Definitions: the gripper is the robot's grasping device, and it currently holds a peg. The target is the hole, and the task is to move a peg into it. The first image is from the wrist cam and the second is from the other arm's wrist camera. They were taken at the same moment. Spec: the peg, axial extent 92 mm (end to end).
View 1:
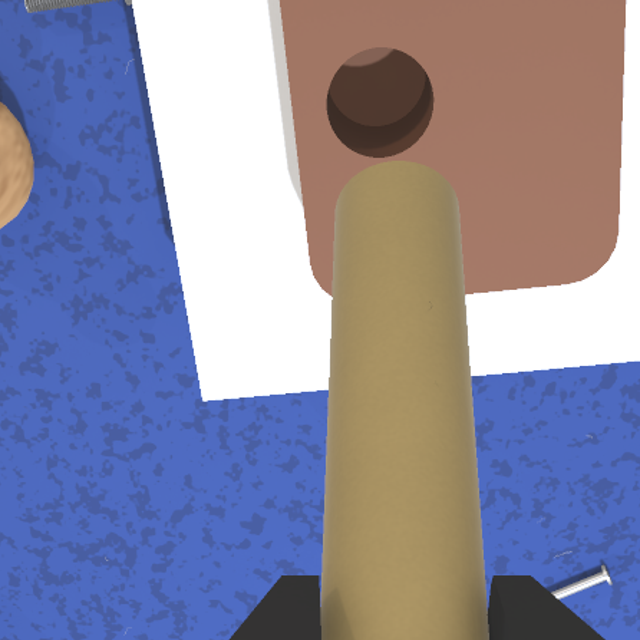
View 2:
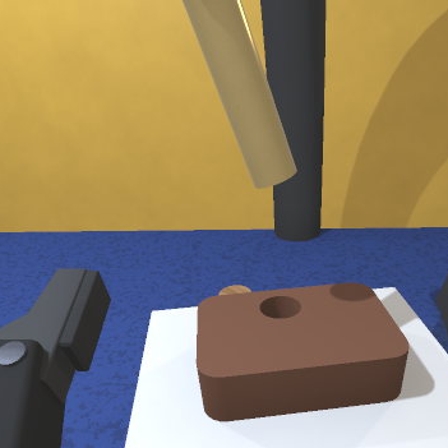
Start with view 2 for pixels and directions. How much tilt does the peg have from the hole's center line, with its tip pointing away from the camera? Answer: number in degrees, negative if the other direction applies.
-1
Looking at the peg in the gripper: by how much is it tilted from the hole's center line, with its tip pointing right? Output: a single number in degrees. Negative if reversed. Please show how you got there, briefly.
Tip at [275, 178]
50 mm back along its center line: [232, 57]
If it were straight, that would be at [272, 48]
The difference has a component of 40.3 px left
At about 2.56 px/mm, that's 40.3 / 2.56 = 15.7 mm
Its tail end leans asin(15.7 / 50) = 18° that way, so its tip points right
Answer: 18
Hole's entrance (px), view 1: [380, 103]
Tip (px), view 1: [396, 214]
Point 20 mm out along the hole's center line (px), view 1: [383, 128]
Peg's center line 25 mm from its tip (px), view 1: [398, 316]
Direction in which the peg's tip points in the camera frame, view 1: [0.04, -0.78, 0.63]
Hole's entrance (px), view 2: [280, 306]
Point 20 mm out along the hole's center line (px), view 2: [279, 274]
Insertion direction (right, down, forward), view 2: [0.04, 0.84, 0.54]
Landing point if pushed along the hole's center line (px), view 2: [278, 307]
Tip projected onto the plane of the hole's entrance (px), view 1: [382, 108]
